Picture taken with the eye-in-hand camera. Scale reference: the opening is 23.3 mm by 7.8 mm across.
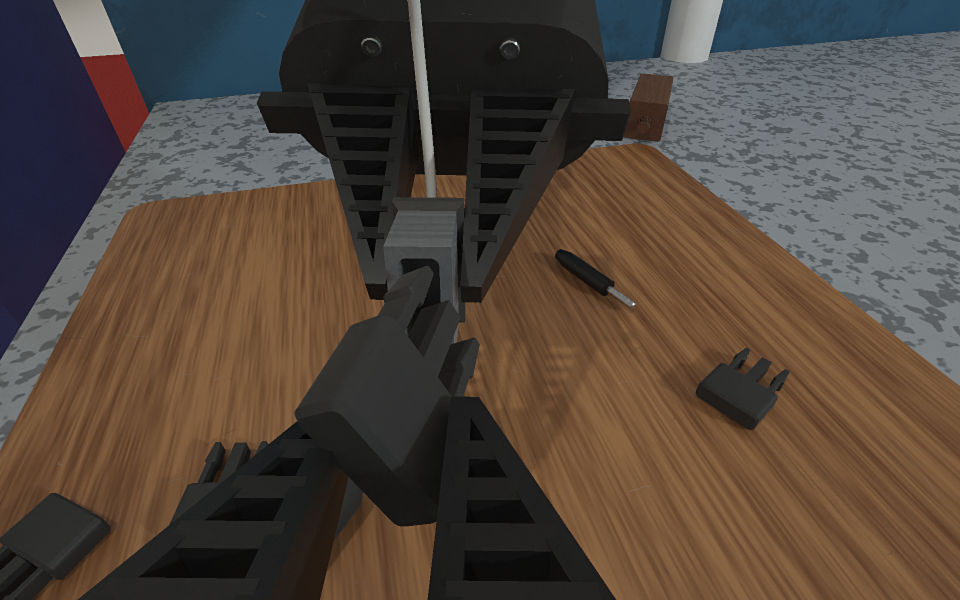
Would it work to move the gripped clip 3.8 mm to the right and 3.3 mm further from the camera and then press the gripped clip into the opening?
Not yet. That move goes the wrong way. Tilt the gripped clip's tail end 10 deg to the right and 8 deg nearer to the camera, pivoting on its leading end. Roll it 29 deg clockwise, as seen from its tail end. Move the gripped clip 3.8 mm to the left and 3.3 mm further from the camera. Then slide it straight in.

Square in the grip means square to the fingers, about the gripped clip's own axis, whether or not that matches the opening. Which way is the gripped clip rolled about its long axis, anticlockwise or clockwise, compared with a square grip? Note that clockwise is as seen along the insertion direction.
Anticlockwise

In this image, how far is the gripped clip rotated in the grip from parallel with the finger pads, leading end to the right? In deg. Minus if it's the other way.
+11

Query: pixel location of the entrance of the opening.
(421, 311)

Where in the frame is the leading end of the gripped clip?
(441, 311)

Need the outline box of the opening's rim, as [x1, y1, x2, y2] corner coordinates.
[398, 258, 442, 358]

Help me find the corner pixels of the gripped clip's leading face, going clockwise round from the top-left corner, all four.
(400, 275), (428, 265), (480, 345), (453, 352)

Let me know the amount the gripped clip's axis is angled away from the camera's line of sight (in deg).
41 deg

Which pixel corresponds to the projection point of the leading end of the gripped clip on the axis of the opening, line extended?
(419, 322)

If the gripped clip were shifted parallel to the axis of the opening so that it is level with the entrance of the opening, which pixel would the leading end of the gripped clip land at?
(443, 300)
